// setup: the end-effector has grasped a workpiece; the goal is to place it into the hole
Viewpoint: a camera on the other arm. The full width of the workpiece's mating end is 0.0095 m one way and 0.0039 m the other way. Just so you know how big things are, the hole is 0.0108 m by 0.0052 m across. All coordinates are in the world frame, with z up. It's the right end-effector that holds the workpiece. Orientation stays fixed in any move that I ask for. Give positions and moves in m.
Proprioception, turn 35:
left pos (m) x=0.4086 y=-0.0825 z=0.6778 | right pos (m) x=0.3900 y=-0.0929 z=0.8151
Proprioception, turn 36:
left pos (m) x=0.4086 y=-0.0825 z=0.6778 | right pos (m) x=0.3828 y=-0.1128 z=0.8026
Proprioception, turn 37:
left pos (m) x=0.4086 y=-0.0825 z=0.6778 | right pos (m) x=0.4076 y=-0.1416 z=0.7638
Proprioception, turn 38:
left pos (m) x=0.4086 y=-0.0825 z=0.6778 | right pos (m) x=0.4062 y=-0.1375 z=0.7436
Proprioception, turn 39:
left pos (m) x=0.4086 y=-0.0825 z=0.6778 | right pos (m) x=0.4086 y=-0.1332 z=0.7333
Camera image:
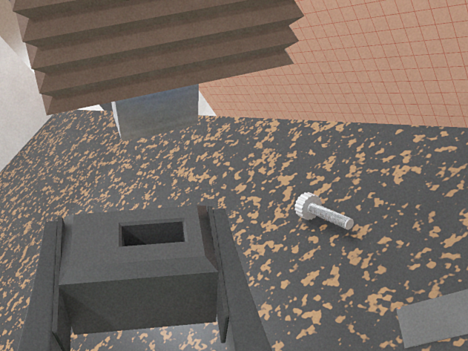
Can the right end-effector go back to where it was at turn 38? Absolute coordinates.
x=0.4062 y=-0.1375 z=0.7436
